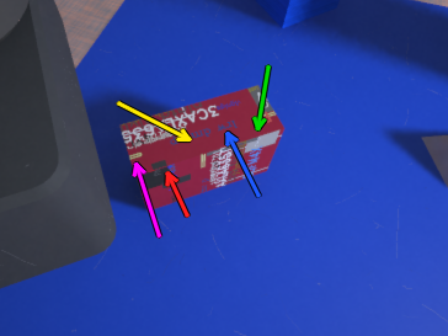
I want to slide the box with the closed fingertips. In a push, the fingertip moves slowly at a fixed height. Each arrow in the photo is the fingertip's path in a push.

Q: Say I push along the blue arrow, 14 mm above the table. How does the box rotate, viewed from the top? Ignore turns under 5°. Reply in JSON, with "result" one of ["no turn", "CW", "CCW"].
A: {"result": "CCW"}
